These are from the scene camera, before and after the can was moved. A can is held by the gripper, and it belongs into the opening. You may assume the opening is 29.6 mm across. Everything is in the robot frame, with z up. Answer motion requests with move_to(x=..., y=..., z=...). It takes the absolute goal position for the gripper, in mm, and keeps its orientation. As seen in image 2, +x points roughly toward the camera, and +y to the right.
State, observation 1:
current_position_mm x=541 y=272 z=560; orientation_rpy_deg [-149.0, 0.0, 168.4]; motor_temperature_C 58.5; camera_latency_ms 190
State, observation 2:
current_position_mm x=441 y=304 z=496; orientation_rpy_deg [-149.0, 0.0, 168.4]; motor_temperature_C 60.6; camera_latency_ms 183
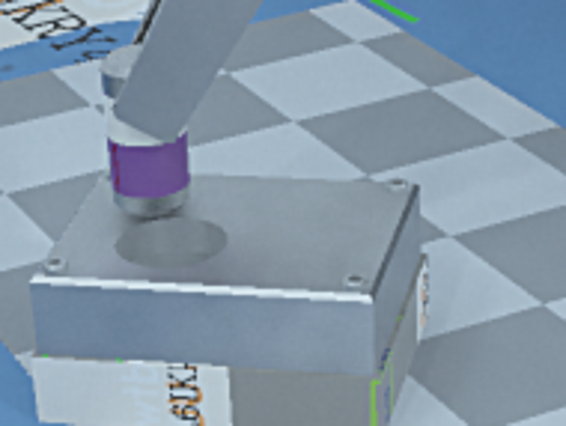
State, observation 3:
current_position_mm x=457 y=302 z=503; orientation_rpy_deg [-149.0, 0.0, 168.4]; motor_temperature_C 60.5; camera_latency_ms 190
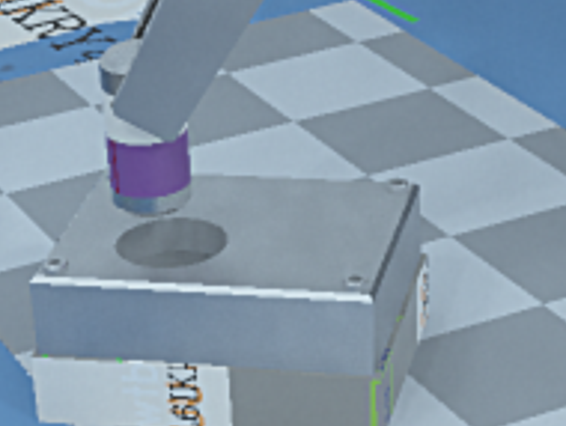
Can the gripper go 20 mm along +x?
move_to(x=477, y=302, z=503)
